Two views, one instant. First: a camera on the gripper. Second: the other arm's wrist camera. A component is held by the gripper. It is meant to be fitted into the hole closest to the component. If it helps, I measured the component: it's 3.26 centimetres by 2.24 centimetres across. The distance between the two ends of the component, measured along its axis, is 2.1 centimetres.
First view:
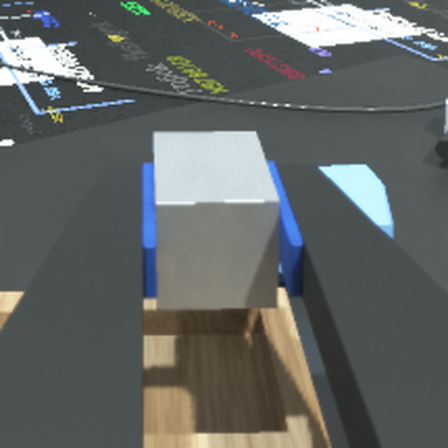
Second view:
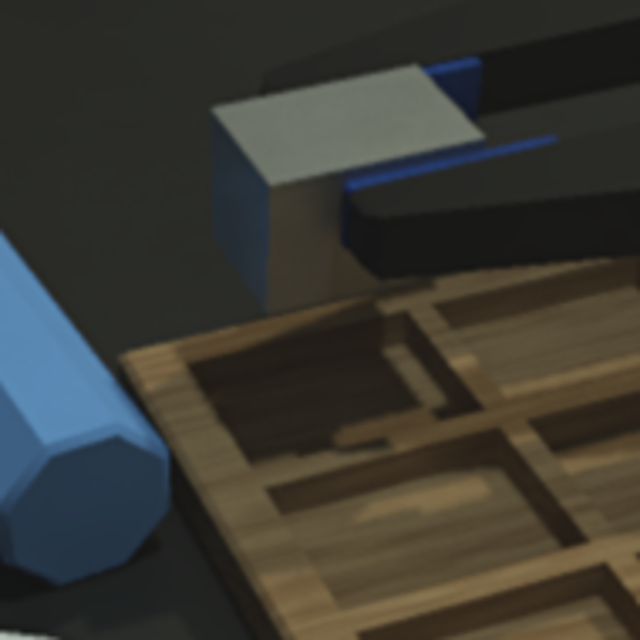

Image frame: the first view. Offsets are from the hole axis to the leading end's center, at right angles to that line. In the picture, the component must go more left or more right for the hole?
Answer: More left
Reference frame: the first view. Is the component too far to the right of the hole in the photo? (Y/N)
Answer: Y
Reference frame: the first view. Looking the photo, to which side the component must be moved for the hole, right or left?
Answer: Left
